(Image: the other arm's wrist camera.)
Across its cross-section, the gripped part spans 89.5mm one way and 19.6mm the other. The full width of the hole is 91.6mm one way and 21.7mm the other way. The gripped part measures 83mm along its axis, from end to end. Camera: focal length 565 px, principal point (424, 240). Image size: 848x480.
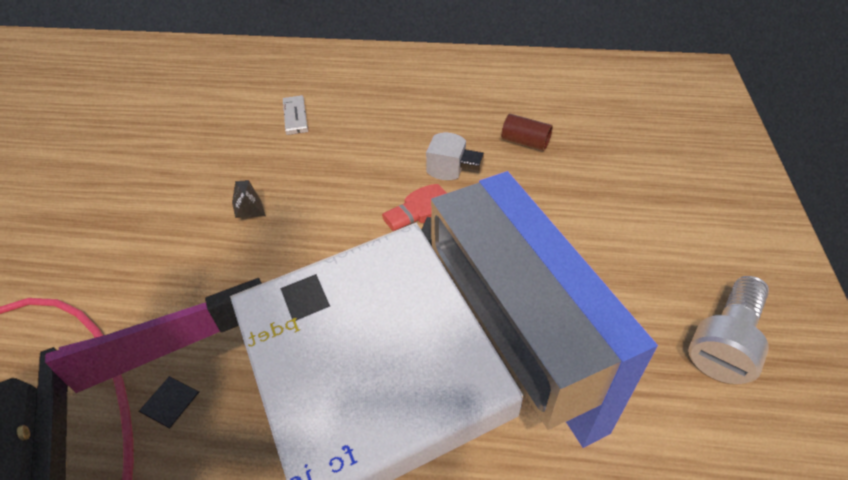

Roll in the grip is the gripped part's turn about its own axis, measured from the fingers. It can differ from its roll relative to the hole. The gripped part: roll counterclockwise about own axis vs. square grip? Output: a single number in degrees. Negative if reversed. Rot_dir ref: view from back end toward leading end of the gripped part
-8
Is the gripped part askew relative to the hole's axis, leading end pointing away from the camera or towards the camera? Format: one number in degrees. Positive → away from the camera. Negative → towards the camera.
-3
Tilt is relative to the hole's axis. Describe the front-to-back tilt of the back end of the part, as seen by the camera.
Leaning away from the camera
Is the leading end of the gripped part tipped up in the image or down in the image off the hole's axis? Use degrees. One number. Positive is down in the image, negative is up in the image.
-2
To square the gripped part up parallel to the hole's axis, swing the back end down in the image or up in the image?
Up
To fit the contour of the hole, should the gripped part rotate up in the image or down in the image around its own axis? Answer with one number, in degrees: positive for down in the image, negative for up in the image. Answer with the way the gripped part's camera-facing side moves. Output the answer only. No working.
-3
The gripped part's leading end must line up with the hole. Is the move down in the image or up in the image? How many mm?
0.3 mm down
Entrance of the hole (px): (484, 304)
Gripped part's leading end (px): (464, 311)
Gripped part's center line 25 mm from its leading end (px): (408, 336)
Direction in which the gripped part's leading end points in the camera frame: [0.90, -0.37, 0.23]
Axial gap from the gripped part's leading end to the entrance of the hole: 9.2 mm
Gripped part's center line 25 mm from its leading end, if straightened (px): (407, 334)
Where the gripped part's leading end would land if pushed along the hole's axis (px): (484, 303)
